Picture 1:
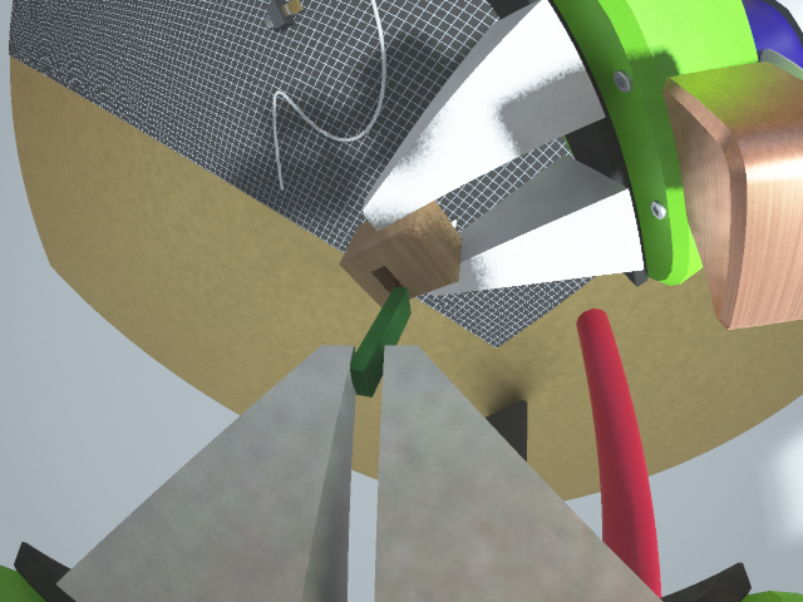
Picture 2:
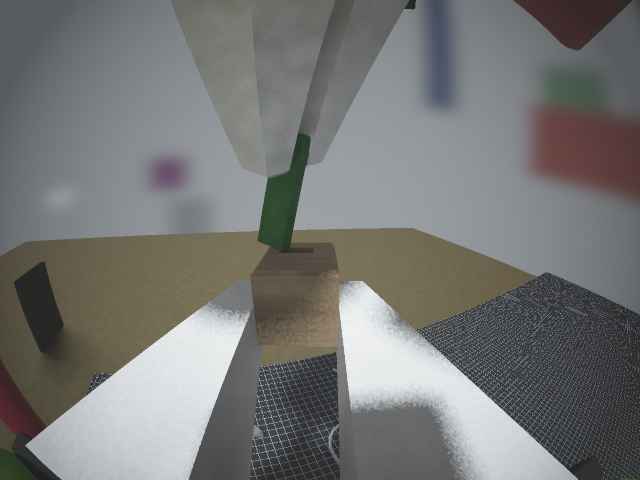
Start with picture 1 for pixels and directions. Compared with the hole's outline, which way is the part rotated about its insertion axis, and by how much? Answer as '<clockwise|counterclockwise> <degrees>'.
clockwise 26
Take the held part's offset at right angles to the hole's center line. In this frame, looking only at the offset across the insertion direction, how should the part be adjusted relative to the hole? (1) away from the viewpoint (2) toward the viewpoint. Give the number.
2
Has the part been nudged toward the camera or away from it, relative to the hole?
Away from it
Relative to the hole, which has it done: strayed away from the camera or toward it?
away
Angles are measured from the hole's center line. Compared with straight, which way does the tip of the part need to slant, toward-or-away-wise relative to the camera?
Toward the camera
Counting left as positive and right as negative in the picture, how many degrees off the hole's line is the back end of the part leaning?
9°
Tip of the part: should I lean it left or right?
Left.
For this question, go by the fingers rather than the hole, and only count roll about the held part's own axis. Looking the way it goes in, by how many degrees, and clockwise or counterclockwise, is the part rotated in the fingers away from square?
It's rotated 8° counterclockwise away from square.
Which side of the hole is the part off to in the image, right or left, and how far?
Right, 5 mm
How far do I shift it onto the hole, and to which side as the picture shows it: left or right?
5 mm to the left
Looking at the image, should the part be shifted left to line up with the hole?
Yes
